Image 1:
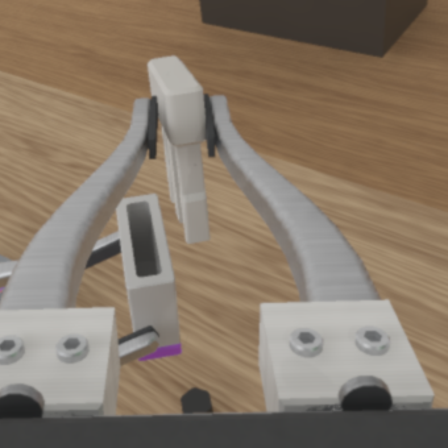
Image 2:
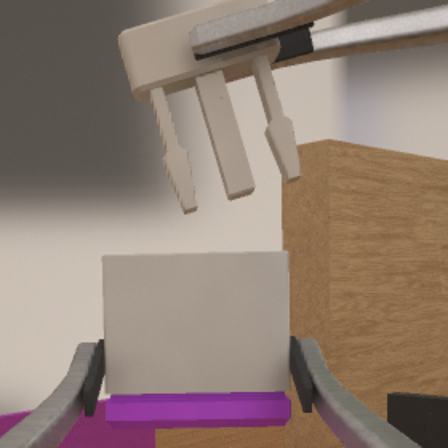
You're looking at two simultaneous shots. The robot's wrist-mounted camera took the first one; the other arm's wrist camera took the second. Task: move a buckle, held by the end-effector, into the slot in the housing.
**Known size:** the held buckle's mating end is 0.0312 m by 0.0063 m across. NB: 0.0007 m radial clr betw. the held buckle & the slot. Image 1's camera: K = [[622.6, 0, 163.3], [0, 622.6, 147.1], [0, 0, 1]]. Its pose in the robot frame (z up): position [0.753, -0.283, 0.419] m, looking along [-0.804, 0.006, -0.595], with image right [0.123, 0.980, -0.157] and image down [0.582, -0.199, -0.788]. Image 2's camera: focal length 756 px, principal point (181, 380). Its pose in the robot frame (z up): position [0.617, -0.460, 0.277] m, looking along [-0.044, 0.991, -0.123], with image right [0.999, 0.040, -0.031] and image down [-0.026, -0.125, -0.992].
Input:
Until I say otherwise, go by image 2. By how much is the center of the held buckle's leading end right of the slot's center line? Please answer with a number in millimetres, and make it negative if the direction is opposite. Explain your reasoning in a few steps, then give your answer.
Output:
Leading end at (242, 195), slot at (195, 256)
Gap along the axis ≈ 15.7 mm
Pushed straight in, it lands at (243, 262)
Its miss has a component of 47.8 px right
Scale that way ≈ 4.44 px/mm
Offset = 47.8 / 4.44 = 10.8 mm
Answer: 10.8

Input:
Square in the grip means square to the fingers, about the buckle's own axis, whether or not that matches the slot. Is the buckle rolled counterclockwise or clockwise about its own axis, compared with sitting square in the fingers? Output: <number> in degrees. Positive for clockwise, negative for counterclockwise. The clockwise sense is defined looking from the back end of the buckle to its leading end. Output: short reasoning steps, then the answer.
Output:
Across its leading end, its midline runs from (184, 212) to (299, 178)
Square in the fingers, that would run from (185, 214) to (300, 176)
So it's rolled about 9° counterclockwise
Answer: -9

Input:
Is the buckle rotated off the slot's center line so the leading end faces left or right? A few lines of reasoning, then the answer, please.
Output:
Leading end at (242, 195)
30 mm back along its center line: (205, 70)
If it were straight, that would be at (240, 64)
The difference has a component of 34.5 px left
At about 4.32 px/mm, that's 34.5 / 4.32 = 8.0 mm
Its back end leans asin(8.0 / 30) = 15° that way, so its leading end points right
Answer: right

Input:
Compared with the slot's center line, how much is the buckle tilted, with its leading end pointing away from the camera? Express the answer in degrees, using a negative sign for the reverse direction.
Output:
1

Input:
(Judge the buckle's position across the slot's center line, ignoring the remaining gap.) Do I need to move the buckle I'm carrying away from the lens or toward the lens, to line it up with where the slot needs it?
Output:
I need to move it toward the lens.

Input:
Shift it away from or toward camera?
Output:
Toward

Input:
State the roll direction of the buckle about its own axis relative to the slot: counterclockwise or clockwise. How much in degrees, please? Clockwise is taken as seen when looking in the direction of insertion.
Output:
counterclockwise, 2°
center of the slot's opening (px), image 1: (142, 236)
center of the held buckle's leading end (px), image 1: (189, 217)
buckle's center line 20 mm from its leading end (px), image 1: (181, 152)
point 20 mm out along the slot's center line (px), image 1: (136, 187)
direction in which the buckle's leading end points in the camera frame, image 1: [0.12, 0.92, 0.37]
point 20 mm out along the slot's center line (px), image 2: (193, 163)
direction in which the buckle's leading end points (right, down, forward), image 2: [0.29, 0.96, 0.04]
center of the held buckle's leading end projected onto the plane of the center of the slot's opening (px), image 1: (191, 256)
